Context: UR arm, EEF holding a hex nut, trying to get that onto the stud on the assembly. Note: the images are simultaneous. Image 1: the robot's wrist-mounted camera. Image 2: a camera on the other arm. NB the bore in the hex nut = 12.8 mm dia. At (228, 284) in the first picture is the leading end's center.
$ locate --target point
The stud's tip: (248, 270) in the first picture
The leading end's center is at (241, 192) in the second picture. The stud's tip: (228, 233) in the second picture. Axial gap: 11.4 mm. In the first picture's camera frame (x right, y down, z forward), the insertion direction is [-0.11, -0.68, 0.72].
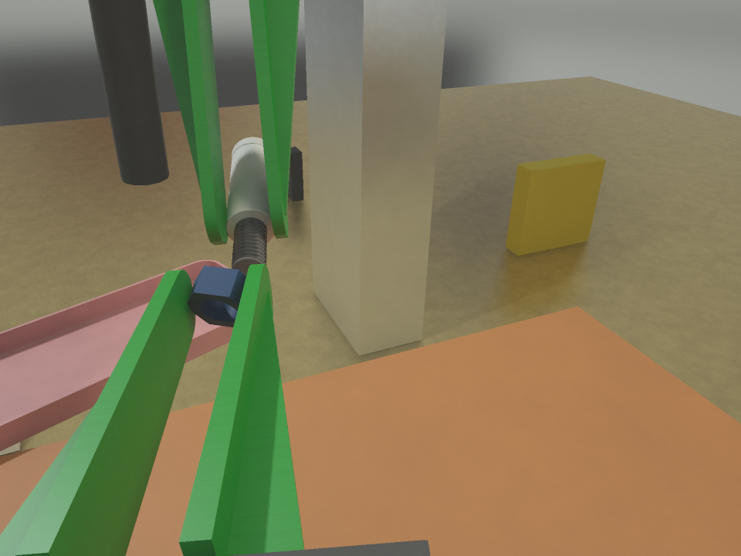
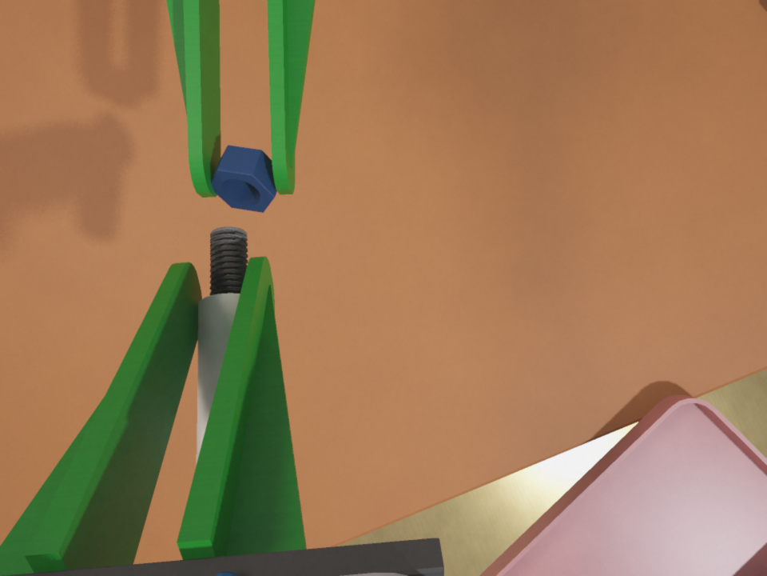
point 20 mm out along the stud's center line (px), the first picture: (246, 313)
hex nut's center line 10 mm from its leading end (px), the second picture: (250, 168)
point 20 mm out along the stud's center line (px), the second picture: (228, 177)
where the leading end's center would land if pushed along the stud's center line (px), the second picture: (241, 225)
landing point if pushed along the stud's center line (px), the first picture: (230, 260)
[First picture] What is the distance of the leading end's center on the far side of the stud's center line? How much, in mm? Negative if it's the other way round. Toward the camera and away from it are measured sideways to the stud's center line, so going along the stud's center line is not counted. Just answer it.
-4.2
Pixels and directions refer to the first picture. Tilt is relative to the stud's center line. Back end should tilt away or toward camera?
toward
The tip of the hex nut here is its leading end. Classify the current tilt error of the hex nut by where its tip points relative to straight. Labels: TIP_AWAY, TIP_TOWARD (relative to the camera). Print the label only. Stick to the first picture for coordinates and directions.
TIP_TOWARD
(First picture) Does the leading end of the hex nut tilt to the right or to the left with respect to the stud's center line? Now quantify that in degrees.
right, 13 degrees
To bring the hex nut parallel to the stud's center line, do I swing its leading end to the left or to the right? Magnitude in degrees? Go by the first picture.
left, 13 degrees
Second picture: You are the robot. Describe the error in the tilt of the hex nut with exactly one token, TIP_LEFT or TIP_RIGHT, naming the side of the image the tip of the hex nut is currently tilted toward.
TIP_LEFT
